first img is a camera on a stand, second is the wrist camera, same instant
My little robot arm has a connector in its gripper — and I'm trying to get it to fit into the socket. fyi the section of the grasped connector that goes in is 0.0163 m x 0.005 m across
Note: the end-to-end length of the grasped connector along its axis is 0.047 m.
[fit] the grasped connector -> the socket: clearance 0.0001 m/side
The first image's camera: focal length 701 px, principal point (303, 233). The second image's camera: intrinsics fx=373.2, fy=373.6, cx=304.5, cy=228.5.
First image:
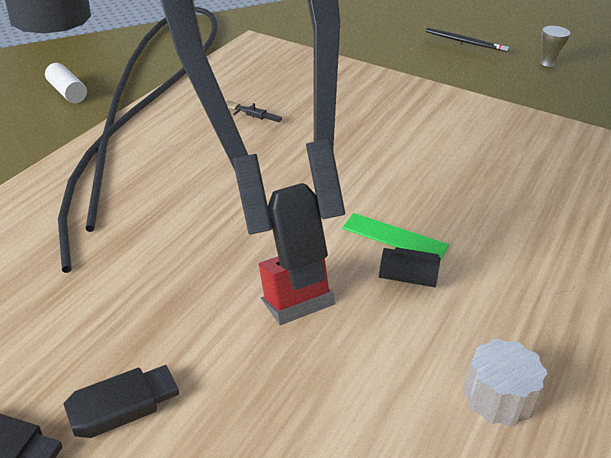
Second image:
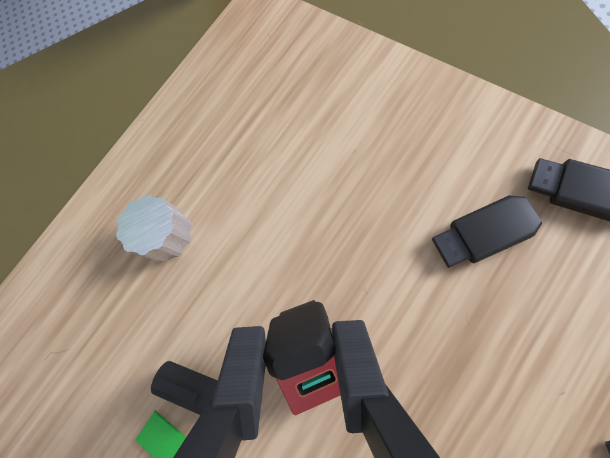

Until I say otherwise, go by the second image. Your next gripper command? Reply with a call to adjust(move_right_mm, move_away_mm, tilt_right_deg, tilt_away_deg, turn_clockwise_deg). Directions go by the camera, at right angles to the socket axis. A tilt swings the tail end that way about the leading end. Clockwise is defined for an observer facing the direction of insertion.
adjust(9.3, 30.3, -3, -4, -4)

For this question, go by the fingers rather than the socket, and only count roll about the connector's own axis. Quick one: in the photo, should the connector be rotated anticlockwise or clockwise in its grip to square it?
It should be rotated clockwise in its grip.

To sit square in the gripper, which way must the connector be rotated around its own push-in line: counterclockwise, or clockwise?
It must be rotated clockwise, by 18 degrees.

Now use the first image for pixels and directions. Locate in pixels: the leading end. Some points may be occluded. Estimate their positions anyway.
(308, 283)

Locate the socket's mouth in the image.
(291, 259)

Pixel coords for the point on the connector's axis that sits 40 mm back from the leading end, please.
(292, 203)

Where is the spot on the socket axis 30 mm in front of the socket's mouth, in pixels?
(282, 205)

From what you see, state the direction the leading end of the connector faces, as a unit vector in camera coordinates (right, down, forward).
[0.18, 0.93, 0.32]

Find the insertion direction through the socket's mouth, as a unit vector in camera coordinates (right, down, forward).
[0.13, 0.91, 0.38]

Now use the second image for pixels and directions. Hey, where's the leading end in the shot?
(299, 311)

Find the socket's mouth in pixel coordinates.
(316, 383)

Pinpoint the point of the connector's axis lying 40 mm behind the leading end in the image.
(299, 352)

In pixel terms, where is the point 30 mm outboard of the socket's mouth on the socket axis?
(316, 421)

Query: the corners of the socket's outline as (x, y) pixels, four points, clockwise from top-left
(296, 385), (331, 369), (336, 380), (301, 396)

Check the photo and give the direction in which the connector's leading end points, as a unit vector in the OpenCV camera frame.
[-0.02, -0.10, 0.99]

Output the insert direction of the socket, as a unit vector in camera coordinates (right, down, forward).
[0.03, -0.04, 1.00]

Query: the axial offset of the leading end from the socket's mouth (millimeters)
0.5 mm

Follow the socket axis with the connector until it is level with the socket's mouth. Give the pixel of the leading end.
(299, 311)

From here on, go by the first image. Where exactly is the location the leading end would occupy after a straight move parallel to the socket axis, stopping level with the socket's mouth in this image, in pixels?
(308, 284)

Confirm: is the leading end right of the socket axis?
Yes

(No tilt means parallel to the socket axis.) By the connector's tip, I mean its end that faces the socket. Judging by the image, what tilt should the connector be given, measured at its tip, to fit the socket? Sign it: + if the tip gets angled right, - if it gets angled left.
-3°

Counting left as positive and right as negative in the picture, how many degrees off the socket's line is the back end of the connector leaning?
3°
